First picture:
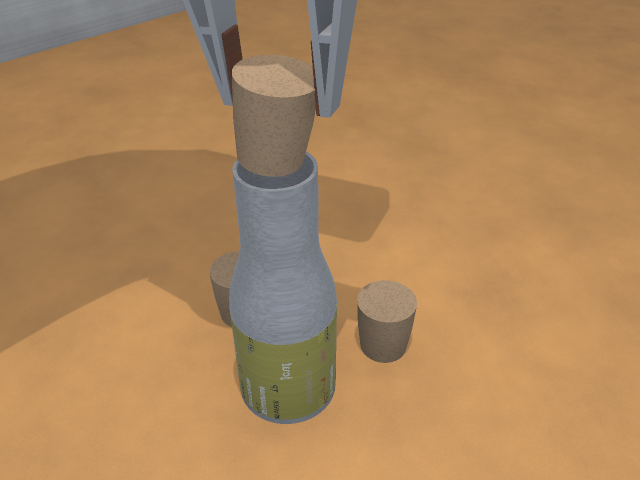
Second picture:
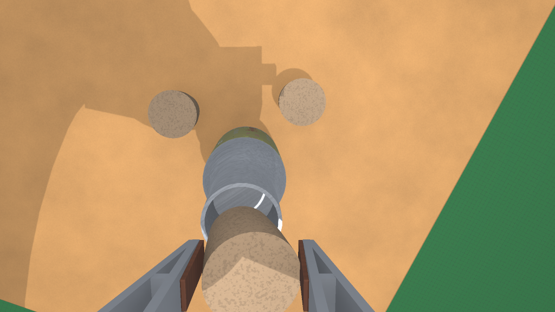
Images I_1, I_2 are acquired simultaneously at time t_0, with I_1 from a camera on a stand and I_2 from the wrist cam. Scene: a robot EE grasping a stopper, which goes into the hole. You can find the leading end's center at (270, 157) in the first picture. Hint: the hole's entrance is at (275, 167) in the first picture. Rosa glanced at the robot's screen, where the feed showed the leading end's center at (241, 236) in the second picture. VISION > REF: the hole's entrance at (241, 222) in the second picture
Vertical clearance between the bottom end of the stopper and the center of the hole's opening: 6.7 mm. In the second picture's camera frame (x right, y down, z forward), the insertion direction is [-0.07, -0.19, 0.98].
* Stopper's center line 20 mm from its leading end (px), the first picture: (274, 111)
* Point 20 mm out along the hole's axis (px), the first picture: (272, 121)
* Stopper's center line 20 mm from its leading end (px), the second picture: (247, 259)
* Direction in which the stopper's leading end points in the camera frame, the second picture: [-0.20, -0.18, 0.96]
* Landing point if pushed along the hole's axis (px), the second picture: (241, 230)
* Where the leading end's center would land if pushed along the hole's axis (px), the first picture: (271, 171)
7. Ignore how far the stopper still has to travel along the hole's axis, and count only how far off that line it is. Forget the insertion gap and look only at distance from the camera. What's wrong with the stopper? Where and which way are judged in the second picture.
Too far from the camera.
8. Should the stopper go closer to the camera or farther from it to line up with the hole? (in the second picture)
Closer
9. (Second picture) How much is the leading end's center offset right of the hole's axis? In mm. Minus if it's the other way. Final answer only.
0.3
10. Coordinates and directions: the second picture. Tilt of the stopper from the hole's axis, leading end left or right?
Left
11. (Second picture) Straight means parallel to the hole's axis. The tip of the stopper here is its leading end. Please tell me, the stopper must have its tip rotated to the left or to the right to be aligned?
To the right.
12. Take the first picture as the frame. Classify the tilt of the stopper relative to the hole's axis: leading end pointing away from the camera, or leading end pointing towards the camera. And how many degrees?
3 degrees away
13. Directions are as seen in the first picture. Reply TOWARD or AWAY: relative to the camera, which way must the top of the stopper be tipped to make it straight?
AWAY
